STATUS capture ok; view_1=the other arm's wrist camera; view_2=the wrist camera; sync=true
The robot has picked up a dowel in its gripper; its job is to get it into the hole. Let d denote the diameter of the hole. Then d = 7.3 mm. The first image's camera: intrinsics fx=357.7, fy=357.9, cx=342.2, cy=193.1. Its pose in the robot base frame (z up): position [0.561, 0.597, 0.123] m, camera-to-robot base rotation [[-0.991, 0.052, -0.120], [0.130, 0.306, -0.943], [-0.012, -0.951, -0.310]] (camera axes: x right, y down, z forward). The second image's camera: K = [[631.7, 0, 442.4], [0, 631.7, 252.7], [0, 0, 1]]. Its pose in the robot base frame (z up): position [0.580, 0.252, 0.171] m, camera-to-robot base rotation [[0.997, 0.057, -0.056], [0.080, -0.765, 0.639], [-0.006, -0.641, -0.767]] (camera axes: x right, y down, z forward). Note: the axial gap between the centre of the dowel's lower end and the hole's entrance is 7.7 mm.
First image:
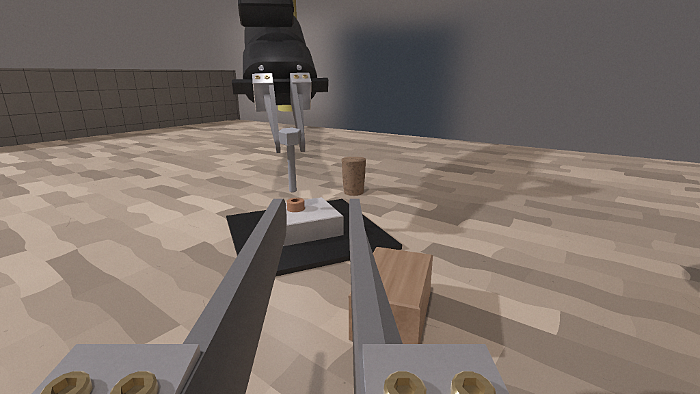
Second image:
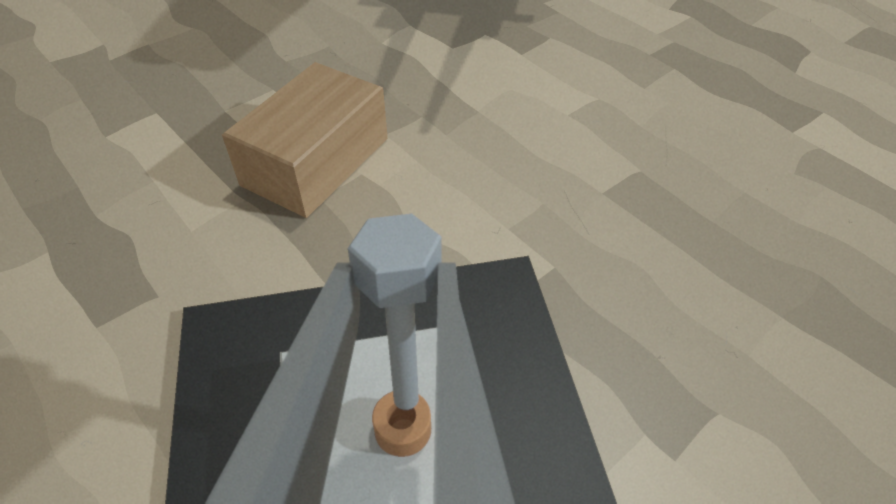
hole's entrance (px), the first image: [295, 200]
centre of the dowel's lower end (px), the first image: [293, 191]
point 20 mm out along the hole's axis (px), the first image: [294, 176]
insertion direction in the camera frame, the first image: [0.01, 0.95, 0.31]
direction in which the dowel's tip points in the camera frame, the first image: [-0.01, 0.91, 0.42]
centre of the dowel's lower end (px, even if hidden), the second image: [406, 400]
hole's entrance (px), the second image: [401, 415]
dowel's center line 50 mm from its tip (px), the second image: [394, 241]
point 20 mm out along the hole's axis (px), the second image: [396, 374]
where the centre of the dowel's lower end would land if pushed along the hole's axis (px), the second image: [407, 415]
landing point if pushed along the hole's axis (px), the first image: [293, 200]
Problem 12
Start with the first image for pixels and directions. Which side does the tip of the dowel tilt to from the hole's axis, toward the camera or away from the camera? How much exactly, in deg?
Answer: away, 7°
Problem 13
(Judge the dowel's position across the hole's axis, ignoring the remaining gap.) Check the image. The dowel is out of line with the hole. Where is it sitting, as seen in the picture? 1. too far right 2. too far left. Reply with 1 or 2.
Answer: 2
